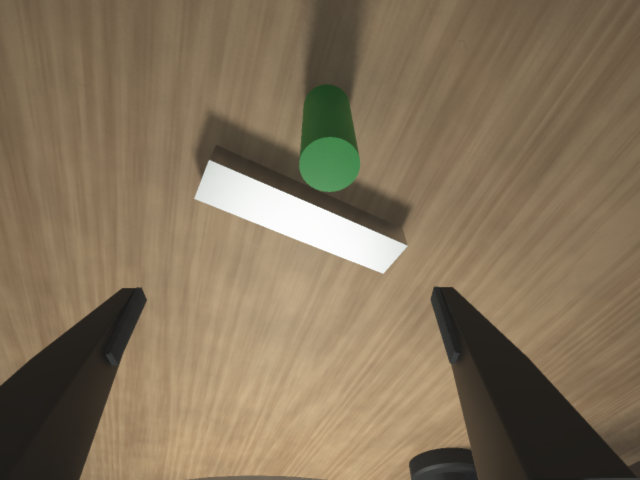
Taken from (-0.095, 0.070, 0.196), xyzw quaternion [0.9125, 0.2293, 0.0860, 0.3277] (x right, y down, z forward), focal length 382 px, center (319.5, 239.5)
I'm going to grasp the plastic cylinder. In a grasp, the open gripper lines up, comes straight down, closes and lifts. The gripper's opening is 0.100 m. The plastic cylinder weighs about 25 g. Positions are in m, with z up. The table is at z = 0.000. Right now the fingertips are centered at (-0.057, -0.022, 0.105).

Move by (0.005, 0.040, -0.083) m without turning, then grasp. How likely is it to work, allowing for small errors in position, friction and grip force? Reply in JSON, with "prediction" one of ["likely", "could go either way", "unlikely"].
{"prediction": "likely"}
